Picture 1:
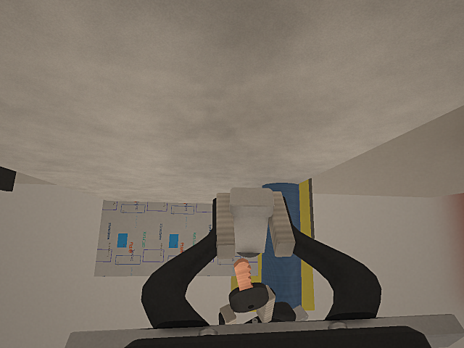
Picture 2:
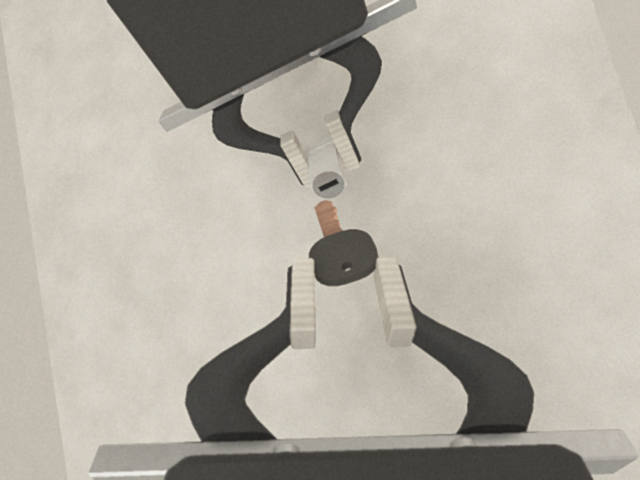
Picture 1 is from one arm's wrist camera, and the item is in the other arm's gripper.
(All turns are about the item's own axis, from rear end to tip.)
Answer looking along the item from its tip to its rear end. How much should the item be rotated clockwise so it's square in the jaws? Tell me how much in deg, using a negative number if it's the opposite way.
-16.1

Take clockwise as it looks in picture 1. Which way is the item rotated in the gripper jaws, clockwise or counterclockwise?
Clockwise

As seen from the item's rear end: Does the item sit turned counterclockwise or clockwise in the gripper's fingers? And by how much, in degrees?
Counterclockwise, 16.1 degrees

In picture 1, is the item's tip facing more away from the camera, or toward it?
Toward

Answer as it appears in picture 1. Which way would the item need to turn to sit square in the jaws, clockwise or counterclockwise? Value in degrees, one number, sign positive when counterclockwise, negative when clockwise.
+16.1
